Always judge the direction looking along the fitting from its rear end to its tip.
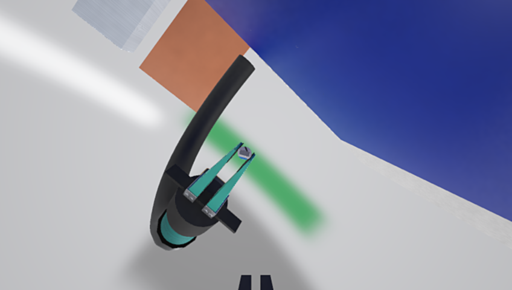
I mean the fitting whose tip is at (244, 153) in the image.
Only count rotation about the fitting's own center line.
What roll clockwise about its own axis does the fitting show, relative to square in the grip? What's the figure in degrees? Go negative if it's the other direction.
26.4
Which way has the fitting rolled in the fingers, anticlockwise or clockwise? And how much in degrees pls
26.4° clockwise
